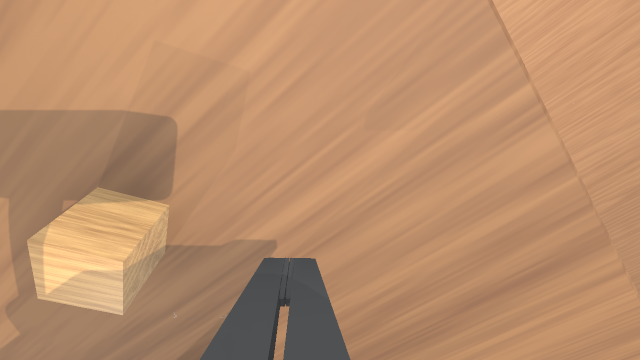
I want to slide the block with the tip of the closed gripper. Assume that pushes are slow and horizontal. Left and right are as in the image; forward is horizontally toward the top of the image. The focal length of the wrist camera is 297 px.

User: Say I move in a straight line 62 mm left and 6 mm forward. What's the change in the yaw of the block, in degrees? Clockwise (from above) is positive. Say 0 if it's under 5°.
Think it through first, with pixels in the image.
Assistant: The push goes from (290, 261) to (111, 248).
In the image, it goes mostly left.
The center of mass is at (109, 247). Projected to the push's height, it's at (92, 266).
The push's line passes above the center of mass.
Pushing left, above the center of mass, turns it counterclockwise.
Answer: -32

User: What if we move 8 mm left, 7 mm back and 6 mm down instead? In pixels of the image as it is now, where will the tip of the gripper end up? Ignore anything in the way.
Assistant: (272, 264)

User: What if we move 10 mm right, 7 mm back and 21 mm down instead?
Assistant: (318, 237)
